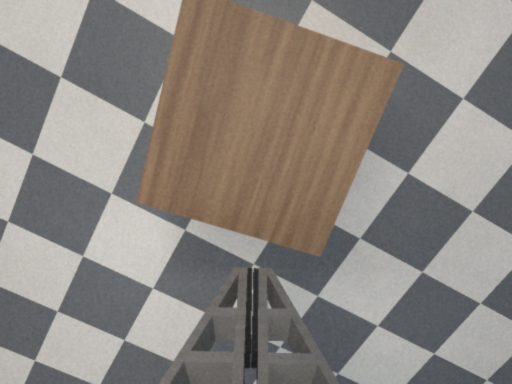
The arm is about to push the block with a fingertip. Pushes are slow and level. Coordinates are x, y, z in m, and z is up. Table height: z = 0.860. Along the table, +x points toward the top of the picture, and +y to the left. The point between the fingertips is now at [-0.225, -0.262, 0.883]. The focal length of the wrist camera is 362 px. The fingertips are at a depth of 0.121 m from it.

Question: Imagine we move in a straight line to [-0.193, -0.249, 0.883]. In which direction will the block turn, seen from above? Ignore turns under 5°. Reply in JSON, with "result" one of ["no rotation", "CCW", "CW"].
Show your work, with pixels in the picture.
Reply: The push goes from [252, 278] to [210, 188].
In the picture, it goes mostly up.
The center of mass is at [260, 126].
The push's line passes left of the center of mass.
Pushing up, left of the center of mass, turns it clockwise.
Answer: {"result": "CW"}
